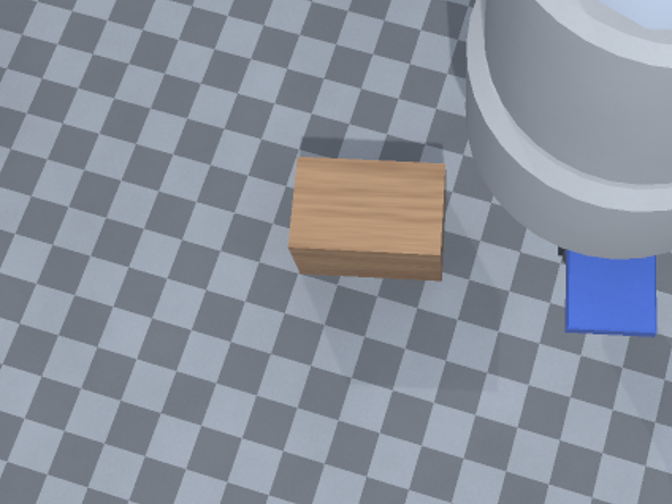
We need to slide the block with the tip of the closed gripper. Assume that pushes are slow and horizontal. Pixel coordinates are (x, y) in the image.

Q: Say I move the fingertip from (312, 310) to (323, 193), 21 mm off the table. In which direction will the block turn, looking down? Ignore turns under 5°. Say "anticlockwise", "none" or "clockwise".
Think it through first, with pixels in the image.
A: In the image, it goes mostly up.
The center of mass is at (371, 220).
The push's line passes left of the center of mass.
Pushing up, left of the center of mass, turns it clockwise.
Answer: clockwise
